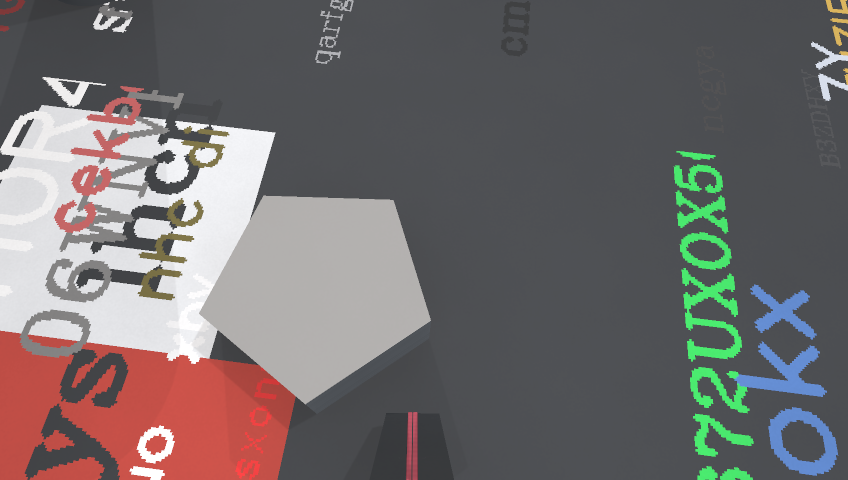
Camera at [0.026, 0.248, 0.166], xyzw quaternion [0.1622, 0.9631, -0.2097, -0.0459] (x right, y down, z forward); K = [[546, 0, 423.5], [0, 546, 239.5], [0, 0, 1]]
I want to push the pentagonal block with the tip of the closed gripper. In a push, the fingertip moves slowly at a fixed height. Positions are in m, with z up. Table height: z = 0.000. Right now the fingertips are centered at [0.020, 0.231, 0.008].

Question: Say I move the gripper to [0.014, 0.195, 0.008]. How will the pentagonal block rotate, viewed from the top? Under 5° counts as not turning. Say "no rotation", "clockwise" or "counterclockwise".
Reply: counterclockwise
